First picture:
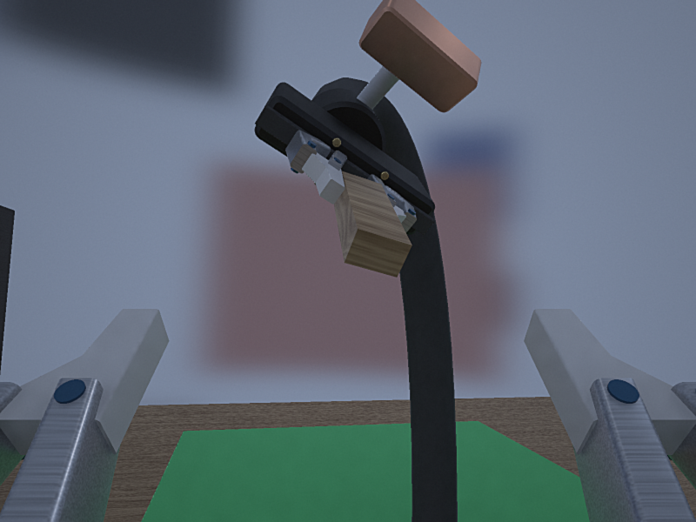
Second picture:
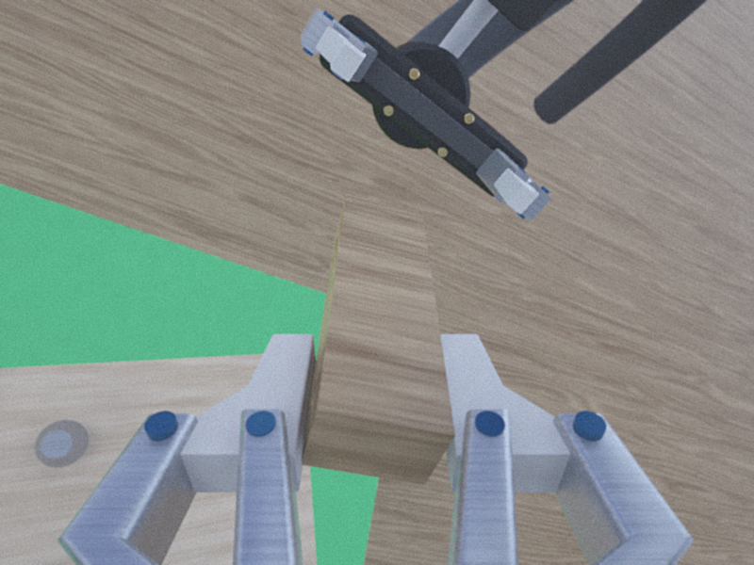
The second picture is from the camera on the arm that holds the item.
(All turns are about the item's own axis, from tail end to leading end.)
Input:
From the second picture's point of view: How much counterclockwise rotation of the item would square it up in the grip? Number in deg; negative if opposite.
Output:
15.5
